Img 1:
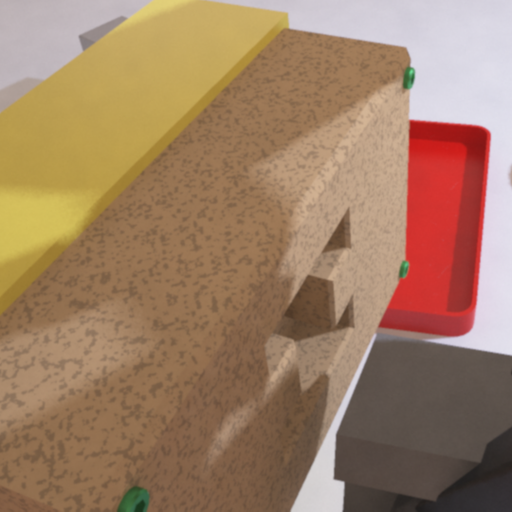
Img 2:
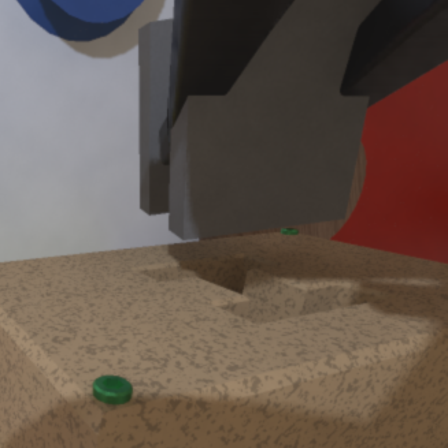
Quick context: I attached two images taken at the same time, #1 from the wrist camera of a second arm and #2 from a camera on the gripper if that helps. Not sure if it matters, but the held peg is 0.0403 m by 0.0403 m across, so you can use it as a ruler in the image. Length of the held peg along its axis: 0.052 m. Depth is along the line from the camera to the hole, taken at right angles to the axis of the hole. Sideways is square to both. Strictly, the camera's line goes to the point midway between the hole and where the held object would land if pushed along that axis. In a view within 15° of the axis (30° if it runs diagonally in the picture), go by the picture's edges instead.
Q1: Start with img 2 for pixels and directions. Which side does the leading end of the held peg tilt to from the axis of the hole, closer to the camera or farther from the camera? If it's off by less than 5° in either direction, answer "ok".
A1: farther
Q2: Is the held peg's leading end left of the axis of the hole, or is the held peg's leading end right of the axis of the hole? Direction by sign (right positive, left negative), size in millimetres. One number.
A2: -9
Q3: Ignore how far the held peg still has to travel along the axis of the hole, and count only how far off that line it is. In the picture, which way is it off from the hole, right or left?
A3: left
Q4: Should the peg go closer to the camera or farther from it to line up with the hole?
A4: Closer
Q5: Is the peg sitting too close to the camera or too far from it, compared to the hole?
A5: Too far
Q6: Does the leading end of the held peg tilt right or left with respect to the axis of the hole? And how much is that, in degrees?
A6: 5° right
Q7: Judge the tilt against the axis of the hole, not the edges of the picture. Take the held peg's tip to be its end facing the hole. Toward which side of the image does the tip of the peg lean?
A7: Right
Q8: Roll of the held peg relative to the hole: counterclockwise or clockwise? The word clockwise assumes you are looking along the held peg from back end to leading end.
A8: clockwise
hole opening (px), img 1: [317, 335]
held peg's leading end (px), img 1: [354, 451]
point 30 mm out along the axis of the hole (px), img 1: [446, 373]
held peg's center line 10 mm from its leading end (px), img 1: [396, 460]
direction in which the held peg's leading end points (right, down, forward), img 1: [-0.97, -0.13, 0.20]
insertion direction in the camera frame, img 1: [-0.93, -0.23, 0.29]
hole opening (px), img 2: [249, 280]
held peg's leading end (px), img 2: [226, 212]
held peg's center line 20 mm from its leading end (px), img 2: [232, 141]
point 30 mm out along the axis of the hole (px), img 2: [276, 155]
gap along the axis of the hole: 13 mm
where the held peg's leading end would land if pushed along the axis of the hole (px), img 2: [219, 255]
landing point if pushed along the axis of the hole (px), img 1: [302, 434]
